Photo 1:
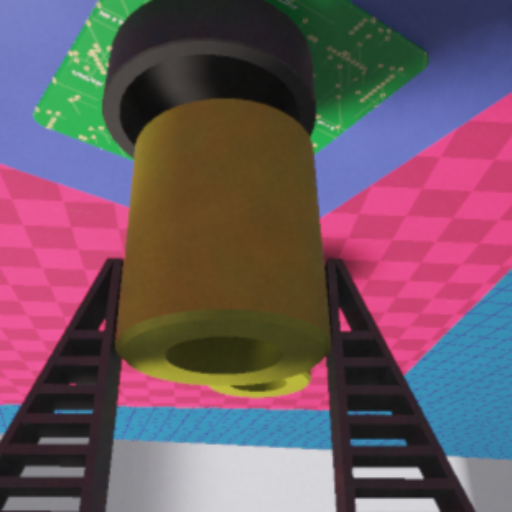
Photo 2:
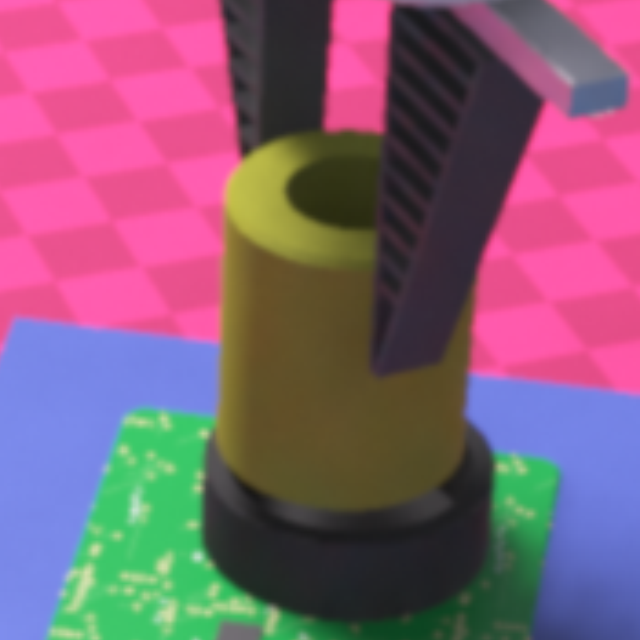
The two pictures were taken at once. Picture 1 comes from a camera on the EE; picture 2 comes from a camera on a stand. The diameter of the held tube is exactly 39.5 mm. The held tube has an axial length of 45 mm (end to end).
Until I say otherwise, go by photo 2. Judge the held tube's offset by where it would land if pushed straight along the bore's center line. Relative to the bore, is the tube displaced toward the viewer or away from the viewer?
Toward the viewer
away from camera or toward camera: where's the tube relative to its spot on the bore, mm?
toward camera, 4.8 mm
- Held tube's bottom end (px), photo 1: (224, 160)
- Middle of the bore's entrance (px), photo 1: (210, 122)
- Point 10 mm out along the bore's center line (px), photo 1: (208, 158)
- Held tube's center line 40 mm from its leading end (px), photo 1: (224, 331)
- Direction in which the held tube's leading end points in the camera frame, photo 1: [-0.01, -0.86, 0.51]
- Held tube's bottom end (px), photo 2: (339, 436)
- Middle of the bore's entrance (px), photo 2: (349, 458)
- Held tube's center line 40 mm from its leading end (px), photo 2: (353, 220)
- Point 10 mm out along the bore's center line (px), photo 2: (353, 407)
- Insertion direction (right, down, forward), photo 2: [-0.01, 0.76, 0.64]
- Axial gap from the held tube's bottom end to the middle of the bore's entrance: 7.5 mm
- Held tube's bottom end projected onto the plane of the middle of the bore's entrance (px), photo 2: (337, 475)
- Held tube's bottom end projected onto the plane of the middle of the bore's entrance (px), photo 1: (225, 133)
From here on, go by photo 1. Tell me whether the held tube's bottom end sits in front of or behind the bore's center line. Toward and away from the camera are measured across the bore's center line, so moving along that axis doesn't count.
Behind
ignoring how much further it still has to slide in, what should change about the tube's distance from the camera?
make it closer
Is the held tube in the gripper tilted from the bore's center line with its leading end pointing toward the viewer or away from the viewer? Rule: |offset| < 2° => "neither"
neither
